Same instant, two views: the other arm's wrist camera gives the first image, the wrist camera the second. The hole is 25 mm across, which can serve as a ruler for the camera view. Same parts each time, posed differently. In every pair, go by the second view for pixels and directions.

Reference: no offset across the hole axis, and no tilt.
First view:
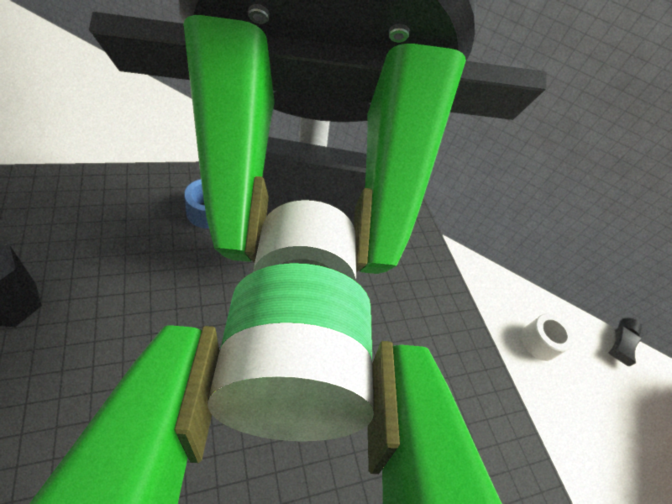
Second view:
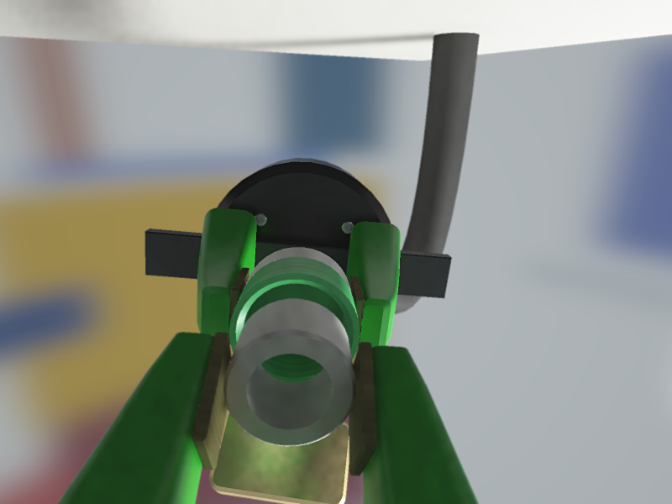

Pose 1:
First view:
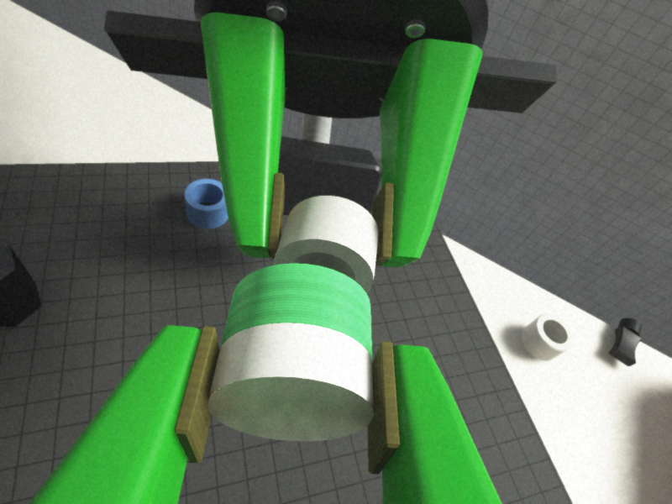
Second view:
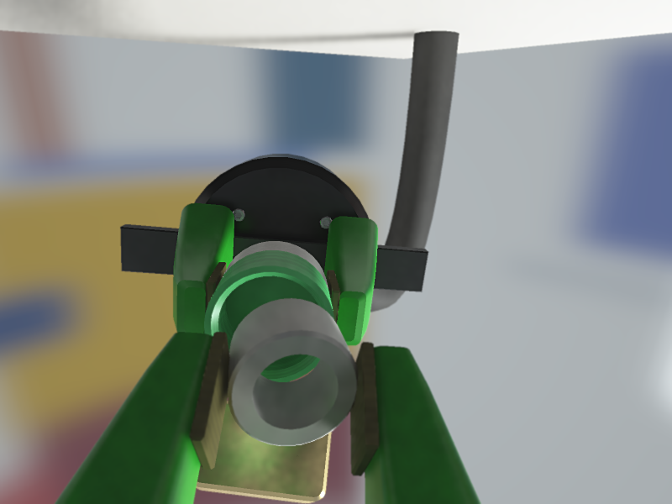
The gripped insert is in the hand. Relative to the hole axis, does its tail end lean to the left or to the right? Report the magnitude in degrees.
7° right

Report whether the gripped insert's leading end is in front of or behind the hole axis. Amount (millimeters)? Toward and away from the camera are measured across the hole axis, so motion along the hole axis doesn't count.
0.7 mm behind

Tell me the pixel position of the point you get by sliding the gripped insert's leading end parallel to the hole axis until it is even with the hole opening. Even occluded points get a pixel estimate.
(287, 331)

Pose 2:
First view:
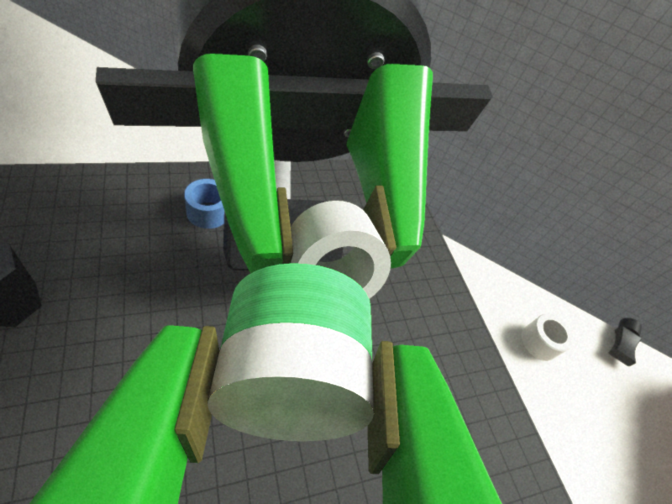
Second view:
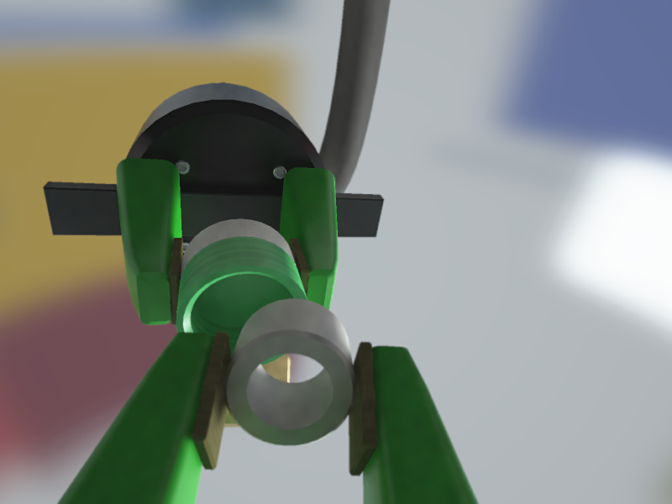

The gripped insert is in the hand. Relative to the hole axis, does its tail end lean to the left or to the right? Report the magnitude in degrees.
10° left

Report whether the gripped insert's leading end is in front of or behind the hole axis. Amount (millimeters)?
1.2 mm behind

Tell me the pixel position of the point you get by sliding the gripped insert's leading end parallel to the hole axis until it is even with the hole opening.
(285, 316)

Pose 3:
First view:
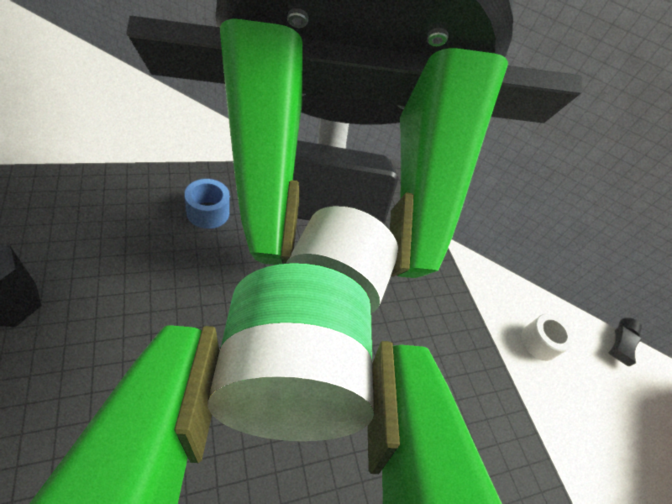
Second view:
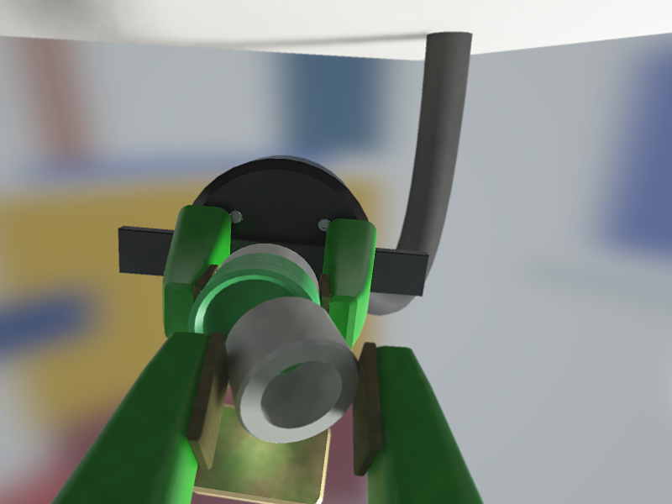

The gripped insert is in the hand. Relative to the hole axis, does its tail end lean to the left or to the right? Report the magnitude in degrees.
20° right

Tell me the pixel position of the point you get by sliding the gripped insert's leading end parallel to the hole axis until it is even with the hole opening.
(283, 331)
